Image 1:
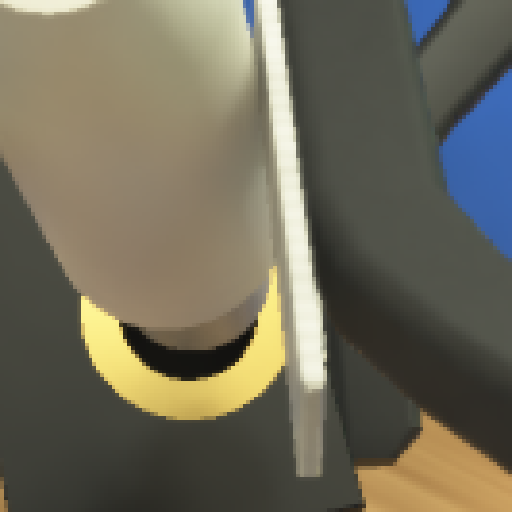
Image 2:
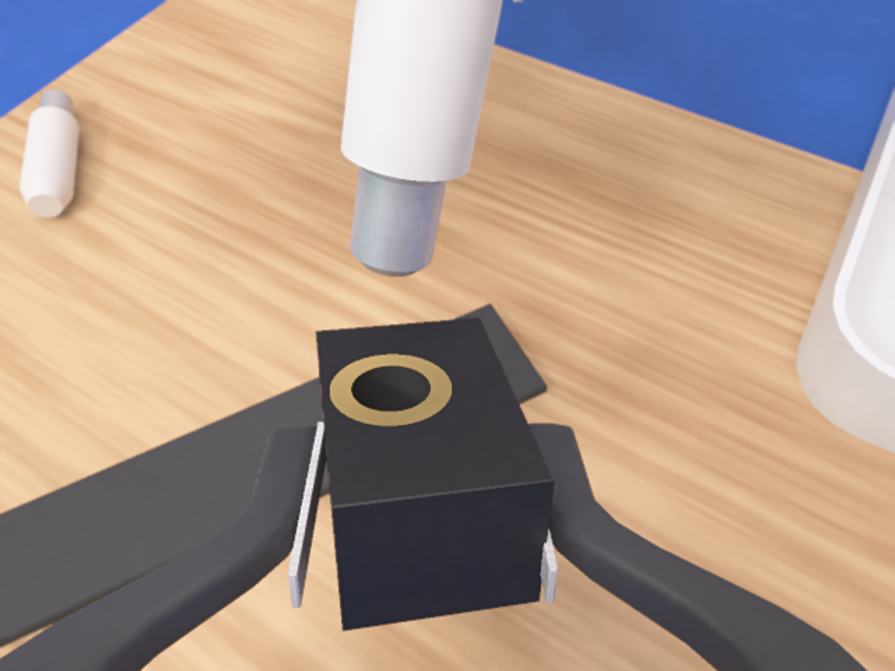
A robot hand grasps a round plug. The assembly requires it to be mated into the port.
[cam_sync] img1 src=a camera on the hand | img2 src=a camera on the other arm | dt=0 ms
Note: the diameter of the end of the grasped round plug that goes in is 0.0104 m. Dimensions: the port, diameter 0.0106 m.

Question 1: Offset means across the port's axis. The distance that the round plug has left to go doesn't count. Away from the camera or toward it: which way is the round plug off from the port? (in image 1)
toward
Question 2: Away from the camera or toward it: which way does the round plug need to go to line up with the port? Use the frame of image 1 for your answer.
away
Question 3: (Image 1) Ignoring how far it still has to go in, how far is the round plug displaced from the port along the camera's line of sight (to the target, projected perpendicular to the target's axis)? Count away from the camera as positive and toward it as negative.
-3.4 mm
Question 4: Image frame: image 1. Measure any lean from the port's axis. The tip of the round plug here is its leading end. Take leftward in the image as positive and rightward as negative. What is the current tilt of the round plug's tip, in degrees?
-8.7°
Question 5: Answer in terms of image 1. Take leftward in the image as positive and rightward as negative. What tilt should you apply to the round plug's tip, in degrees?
8.7°
